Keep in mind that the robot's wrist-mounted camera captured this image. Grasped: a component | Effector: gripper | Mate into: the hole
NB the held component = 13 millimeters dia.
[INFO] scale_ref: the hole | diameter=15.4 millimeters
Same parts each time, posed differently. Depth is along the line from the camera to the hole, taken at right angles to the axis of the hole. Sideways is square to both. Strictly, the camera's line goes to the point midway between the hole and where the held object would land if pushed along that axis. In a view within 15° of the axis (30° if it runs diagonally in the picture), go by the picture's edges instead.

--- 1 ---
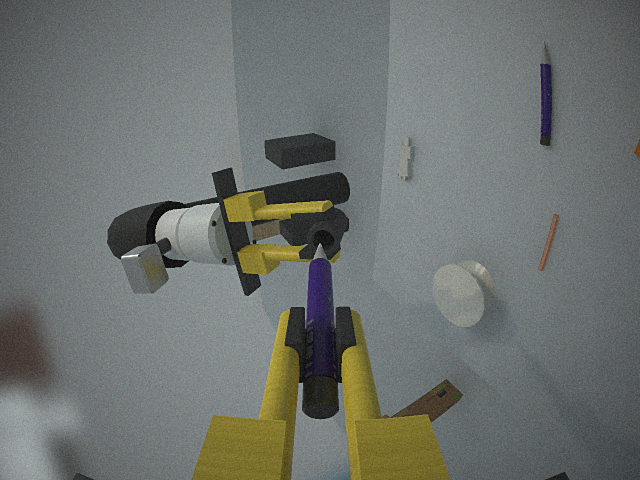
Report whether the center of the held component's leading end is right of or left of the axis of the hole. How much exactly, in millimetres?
left, 0.8 mm
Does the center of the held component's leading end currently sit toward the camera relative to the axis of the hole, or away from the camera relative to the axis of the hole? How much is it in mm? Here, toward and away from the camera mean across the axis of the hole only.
toward, 1.6 mm
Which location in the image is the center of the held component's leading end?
(320, 244)
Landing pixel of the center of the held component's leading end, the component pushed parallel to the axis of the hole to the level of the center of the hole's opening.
(323, 238)
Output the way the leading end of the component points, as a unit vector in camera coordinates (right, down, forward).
[0.00, -0.46, 0.89]

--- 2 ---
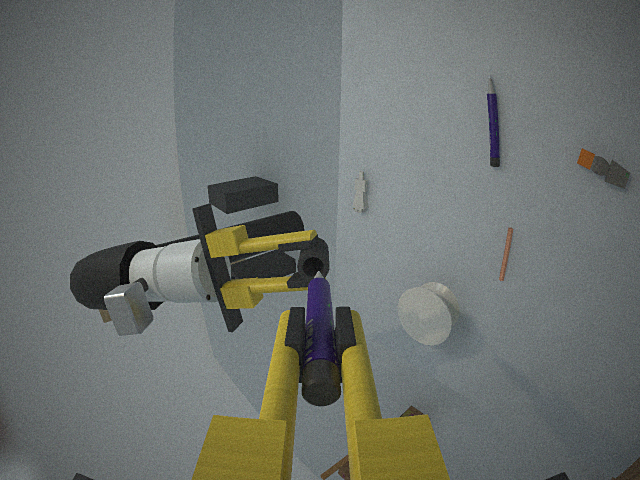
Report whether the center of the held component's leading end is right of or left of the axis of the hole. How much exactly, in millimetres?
right, 4.1 mm
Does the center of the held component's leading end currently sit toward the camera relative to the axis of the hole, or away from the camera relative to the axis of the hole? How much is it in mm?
toward, 1.5 mm
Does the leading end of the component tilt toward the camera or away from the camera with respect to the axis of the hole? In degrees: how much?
away, 3°
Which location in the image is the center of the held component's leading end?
(318, 271)
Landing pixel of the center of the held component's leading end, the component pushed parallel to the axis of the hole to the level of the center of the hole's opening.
(319, 265)
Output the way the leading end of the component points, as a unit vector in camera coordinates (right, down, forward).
[-0.01, -0.23, 0.97]

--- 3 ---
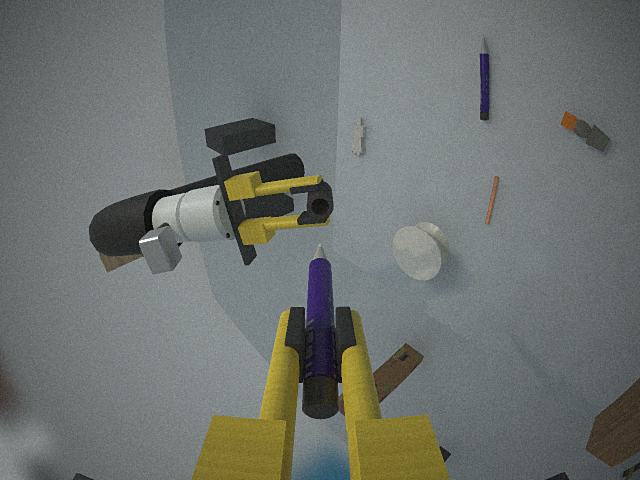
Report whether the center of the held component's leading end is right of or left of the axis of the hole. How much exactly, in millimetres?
0.0 mm
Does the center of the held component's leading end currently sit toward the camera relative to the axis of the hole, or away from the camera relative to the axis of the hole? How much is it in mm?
0.0 mm
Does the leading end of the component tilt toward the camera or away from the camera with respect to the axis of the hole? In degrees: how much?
0°
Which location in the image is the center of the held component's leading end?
(320, 244)
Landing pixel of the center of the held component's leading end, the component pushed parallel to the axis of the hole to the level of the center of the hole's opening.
(320, 206)
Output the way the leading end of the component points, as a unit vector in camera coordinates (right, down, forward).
[0.00, -0.46, 0.89]

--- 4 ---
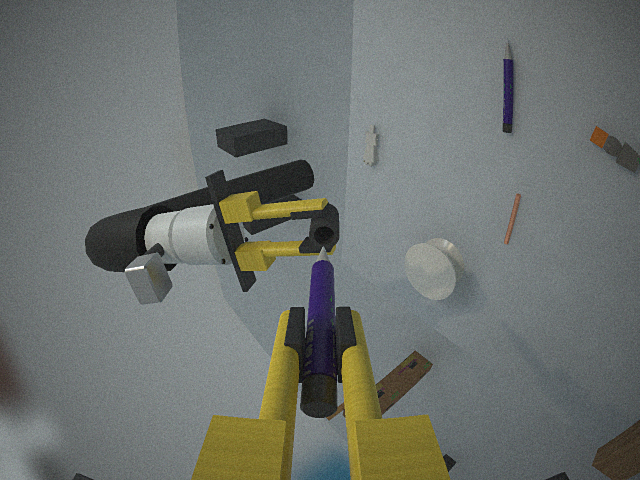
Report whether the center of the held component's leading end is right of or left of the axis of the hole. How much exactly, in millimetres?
0.0 mm
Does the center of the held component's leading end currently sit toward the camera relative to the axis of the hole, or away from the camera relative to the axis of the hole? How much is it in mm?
toward, 5.8 mm
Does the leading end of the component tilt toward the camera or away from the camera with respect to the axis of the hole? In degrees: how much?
away, 2°
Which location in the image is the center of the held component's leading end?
(323, 247)
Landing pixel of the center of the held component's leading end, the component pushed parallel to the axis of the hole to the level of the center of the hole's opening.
(324, 228)
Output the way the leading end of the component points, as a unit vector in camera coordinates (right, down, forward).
[0.02, -0.44, 0.90]

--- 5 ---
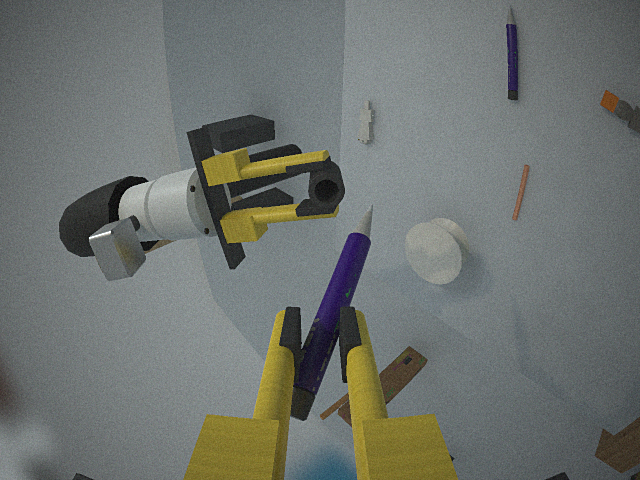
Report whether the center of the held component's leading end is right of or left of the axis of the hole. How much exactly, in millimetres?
right, 24.9 mm
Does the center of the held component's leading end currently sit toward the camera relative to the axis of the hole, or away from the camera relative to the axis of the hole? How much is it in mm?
away, 9.2 mm
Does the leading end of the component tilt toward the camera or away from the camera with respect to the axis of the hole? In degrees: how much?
toward, 19°
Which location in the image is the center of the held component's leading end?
(372, 204)
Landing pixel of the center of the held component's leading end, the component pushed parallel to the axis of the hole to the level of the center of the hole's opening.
(368, 195)
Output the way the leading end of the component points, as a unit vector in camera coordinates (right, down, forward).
[0.35, -0.74, 0.57]

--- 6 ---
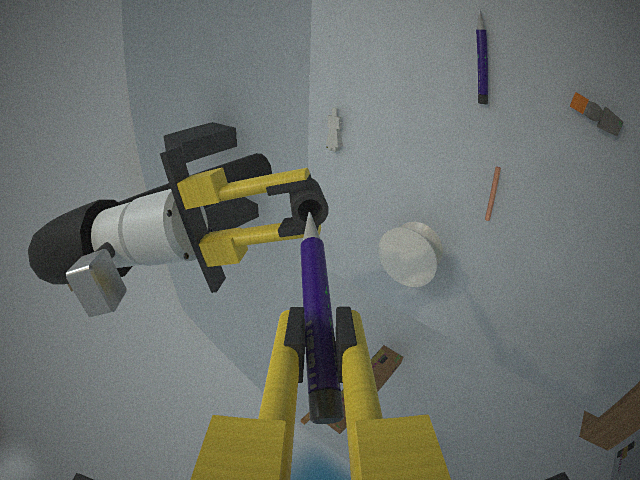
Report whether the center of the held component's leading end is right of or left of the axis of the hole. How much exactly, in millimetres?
left, 0.6 mm
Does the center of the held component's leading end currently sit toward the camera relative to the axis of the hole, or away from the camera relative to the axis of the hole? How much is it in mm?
away, 0.7 mm
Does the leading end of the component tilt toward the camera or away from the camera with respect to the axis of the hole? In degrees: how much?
toward, 16°
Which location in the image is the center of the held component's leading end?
(309, 212)
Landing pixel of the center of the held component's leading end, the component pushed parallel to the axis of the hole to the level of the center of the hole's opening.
(309, 212)
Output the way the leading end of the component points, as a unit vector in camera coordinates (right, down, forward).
[-0.07, -0.70, 0.71]

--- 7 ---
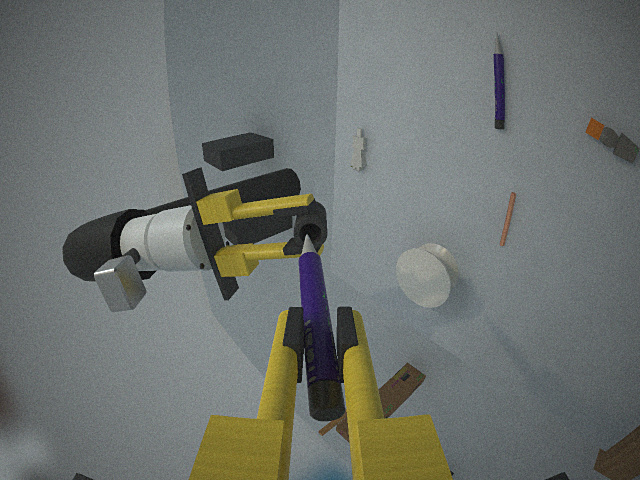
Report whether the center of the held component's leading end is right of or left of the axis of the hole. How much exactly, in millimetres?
left, 2.1 mm
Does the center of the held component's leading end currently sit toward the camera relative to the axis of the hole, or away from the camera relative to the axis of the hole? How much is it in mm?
toward, 3.4 mm
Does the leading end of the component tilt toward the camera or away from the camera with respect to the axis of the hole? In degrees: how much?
toward, 7°
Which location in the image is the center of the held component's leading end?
(307, 235)
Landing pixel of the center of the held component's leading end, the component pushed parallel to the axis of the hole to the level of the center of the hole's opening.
(307, 229)
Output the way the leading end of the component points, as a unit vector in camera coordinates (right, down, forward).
[-0.09, -0.53, 0.84]

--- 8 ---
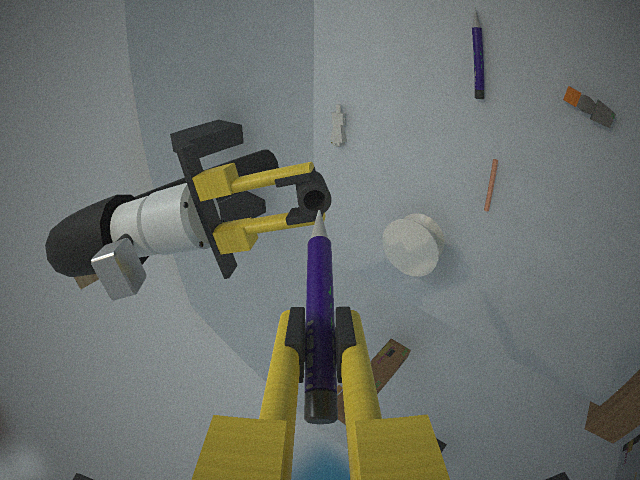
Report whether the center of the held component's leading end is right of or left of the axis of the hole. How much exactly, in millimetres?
right, 1.0 mm
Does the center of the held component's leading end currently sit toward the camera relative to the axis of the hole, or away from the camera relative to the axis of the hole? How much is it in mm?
toward, 1.4 mm
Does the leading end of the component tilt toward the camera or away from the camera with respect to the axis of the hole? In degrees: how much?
toward, 16°
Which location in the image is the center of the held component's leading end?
(319, 210)
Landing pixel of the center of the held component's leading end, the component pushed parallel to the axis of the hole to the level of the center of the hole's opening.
(315, 198)
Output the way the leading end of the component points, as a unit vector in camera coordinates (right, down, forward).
[-0.01, -0.71, 0.70]
